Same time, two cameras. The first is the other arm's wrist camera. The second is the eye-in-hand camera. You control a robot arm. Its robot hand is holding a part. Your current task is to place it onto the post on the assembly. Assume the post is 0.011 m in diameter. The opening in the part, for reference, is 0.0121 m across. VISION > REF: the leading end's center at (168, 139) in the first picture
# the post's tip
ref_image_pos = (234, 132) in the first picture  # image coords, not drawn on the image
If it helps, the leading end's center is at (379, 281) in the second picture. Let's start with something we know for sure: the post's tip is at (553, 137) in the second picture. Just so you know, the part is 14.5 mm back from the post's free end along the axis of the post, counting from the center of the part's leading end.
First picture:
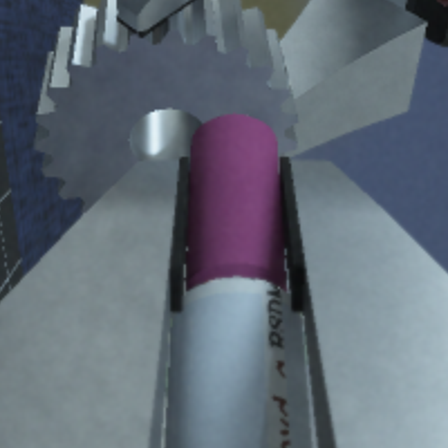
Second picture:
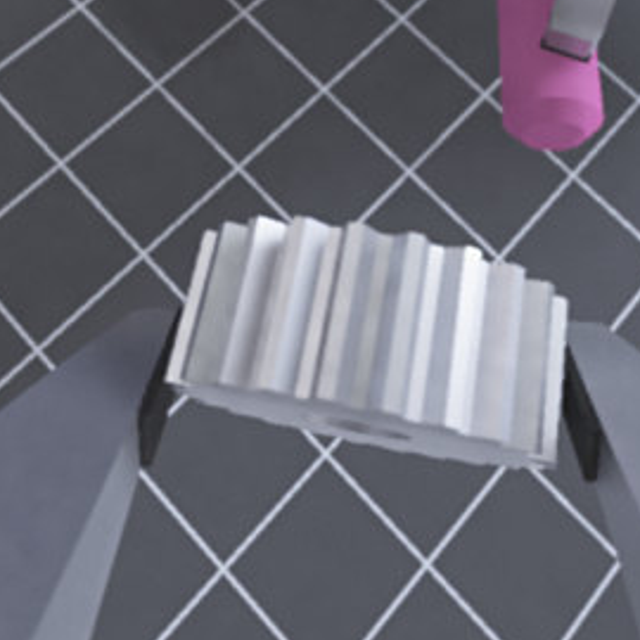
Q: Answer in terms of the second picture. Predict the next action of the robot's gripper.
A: Swing the part's rear end 7.4° right and 3.5° to the near side, pivoting on its leading end. Shift the part 0.020 m right and 0.008 m to the near side. Then push it straight on.
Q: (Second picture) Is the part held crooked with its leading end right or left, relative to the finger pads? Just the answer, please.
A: Right
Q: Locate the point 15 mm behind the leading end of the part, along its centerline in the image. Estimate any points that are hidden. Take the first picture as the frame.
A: (166, 78)
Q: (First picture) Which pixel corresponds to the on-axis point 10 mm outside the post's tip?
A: (233, 76)
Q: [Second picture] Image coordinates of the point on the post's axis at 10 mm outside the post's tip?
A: (559, 221)
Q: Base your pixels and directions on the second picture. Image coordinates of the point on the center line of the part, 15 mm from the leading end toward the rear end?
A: (356, 422)
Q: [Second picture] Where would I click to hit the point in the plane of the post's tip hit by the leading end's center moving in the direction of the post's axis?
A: (384, 164)
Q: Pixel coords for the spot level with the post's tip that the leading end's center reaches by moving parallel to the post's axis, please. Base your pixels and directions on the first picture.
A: (162, 220)
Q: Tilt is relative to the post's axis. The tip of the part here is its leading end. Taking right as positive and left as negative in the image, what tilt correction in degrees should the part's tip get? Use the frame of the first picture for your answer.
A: -4.1°
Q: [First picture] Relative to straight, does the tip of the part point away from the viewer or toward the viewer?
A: toward
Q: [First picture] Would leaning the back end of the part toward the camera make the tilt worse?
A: No
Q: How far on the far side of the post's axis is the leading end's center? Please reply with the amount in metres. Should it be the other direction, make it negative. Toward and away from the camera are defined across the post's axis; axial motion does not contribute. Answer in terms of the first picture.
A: 0.019
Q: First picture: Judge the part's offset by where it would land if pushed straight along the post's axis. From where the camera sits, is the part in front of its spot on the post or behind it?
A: behind
